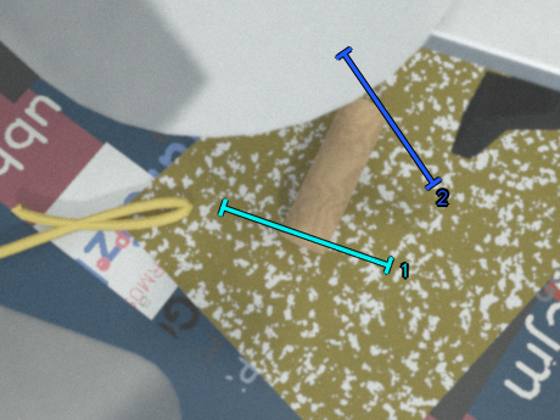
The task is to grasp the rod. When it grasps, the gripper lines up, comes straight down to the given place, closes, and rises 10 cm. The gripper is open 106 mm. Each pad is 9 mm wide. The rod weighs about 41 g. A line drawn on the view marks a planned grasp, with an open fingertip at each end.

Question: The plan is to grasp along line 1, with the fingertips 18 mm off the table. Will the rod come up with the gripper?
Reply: Yes.
